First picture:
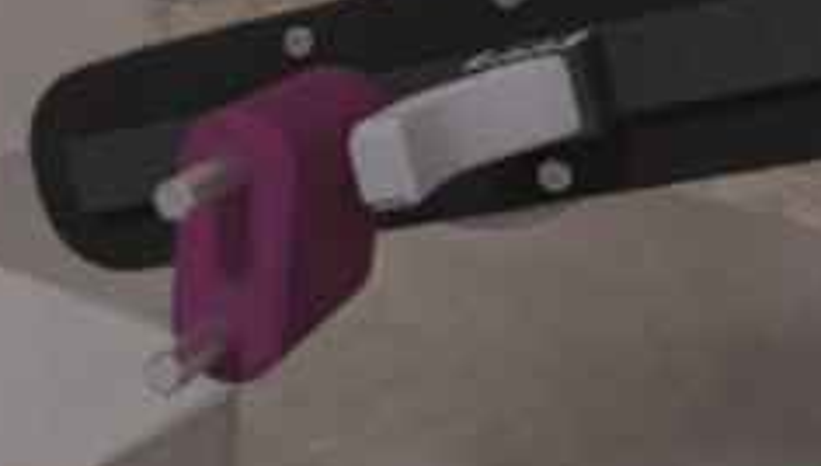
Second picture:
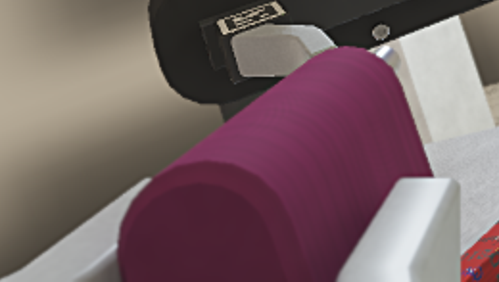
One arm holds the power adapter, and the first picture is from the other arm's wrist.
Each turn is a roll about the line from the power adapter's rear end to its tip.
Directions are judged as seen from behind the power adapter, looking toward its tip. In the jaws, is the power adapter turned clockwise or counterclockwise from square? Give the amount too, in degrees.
19° counterclockwise
